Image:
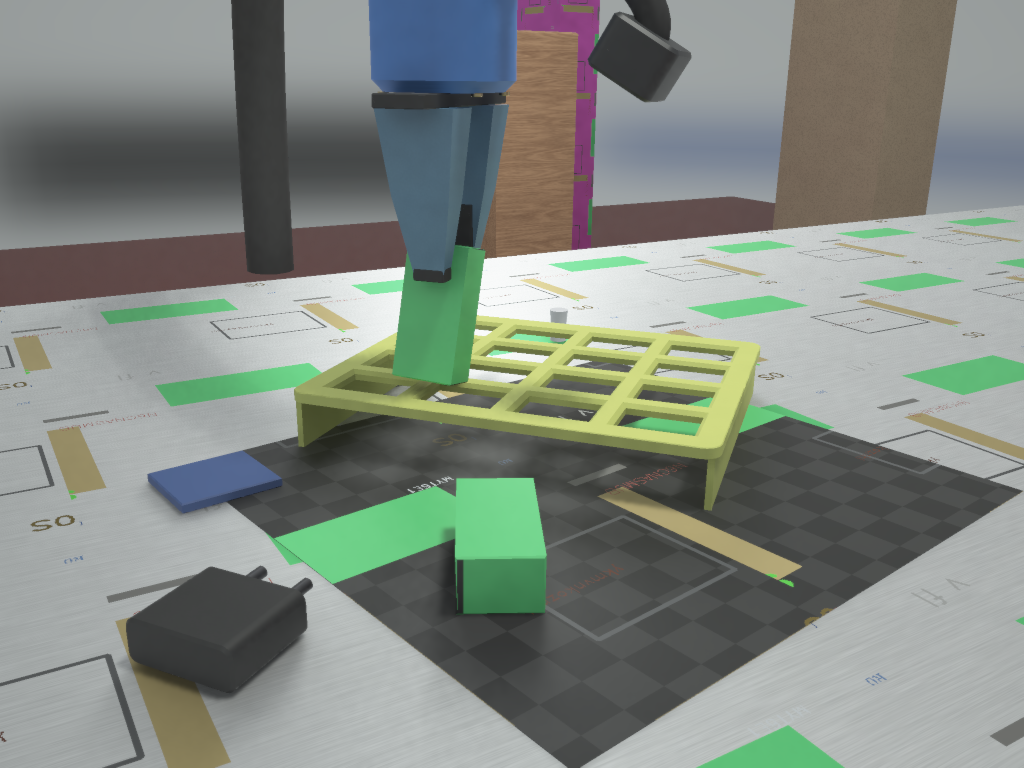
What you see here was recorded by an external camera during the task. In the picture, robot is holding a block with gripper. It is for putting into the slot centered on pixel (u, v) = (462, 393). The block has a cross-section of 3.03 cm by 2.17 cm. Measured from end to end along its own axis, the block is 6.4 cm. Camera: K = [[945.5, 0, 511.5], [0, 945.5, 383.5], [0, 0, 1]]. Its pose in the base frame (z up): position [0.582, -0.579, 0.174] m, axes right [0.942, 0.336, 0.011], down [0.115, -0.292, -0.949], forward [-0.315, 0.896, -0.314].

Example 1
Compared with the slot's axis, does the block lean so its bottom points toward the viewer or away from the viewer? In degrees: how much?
10° toward
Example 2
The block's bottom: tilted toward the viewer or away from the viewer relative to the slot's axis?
Toward
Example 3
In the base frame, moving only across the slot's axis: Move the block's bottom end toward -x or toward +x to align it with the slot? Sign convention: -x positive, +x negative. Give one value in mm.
-17
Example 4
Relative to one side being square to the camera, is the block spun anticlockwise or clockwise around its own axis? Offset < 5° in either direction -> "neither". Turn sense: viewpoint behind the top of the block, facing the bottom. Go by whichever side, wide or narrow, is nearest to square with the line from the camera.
Clockwise
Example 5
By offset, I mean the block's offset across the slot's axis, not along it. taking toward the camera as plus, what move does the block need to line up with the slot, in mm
+7 mm
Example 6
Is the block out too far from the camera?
Yes
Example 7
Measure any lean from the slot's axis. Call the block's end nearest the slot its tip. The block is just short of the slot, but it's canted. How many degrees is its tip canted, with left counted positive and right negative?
+8°
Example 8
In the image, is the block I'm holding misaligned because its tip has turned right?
No
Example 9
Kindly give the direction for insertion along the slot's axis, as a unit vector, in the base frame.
[0.00, 0.00, -1.00]
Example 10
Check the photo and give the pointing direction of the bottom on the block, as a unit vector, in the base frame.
[-0.06, -0.22, -0.97]
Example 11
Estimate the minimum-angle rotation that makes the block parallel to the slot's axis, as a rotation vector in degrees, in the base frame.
[13, -3, 0]
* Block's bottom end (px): (430, 379)
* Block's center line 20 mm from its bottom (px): (435, 337)
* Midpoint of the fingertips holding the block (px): (446, 273)
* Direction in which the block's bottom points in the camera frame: [-0.14, 0.98, 0.13]
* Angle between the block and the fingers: 13°
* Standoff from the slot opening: 5 mm
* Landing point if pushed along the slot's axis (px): (430, 388)
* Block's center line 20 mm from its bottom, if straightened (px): (429, 338)
